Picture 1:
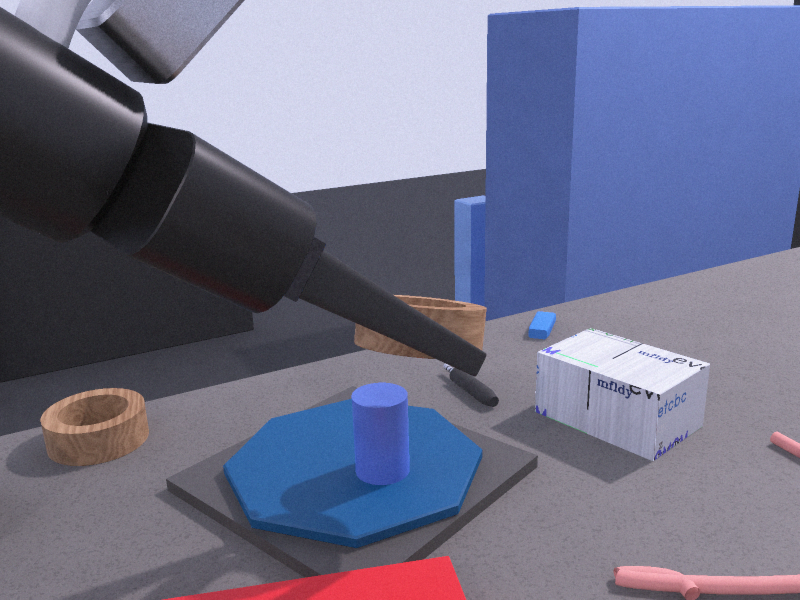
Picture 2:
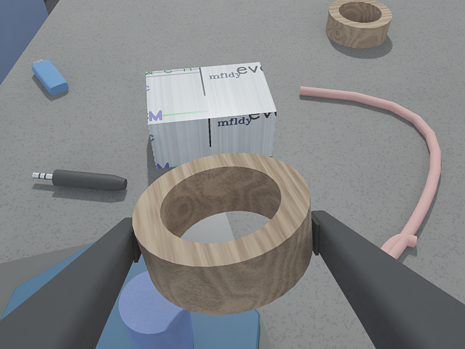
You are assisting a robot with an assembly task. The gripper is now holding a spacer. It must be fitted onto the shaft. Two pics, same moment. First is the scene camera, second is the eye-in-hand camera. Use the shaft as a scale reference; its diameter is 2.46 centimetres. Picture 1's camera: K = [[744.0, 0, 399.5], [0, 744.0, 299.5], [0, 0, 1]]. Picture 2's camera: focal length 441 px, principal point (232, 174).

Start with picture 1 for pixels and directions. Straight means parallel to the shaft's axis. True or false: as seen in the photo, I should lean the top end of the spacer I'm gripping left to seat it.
True

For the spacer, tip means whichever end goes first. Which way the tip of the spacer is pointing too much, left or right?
It points too much to the left.

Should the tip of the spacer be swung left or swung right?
It should be swung right.

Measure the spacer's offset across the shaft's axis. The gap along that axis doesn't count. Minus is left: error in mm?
16.6 mm

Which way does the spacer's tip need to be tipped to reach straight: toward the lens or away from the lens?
Away from the lens, by 14°.

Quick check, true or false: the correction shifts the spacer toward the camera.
False

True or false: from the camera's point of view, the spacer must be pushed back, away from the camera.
True
